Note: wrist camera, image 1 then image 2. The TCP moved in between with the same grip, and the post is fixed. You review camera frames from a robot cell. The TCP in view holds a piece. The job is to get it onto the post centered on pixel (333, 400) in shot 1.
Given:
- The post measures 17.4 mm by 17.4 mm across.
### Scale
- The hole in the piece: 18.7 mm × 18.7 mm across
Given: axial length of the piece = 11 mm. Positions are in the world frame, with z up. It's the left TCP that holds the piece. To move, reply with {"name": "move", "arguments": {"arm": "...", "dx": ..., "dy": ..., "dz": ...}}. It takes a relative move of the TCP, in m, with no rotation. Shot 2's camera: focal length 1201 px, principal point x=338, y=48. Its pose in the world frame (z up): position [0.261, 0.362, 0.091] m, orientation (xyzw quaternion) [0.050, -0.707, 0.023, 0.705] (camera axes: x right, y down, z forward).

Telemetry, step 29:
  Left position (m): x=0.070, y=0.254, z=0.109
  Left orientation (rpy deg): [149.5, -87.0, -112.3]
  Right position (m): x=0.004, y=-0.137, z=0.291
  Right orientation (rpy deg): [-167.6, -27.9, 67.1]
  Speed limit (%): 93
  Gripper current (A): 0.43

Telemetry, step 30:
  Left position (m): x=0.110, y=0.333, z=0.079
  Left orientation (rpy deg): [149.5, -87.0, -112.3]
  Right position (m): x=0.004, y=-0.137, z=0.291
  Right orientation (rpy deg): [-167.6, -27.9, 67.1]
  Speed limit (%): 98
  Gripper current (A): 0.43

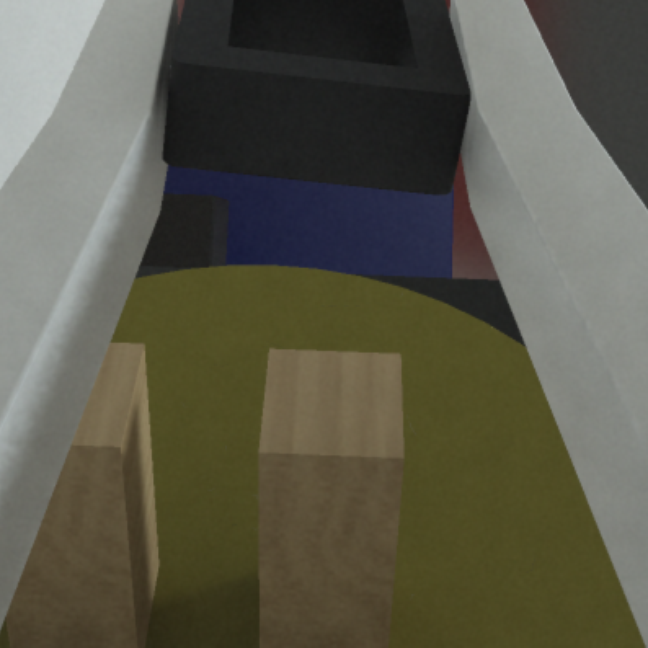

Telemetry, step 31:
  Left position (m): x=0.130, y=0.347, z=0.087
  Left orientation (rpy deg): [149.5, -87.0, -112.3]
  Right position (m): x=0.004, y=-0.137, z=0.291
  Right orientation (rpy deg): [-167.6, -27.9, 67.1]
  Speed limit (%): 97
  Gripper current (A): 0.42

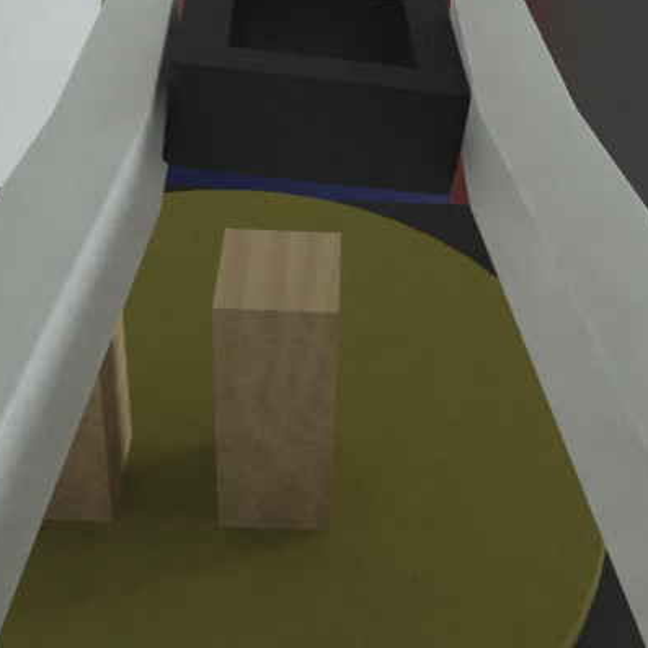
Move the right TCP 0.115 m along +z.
{"name": "move", "arguments": {"arm": "right", "dx": 0.000, "dy": 0.000, "dz": 0.115}}
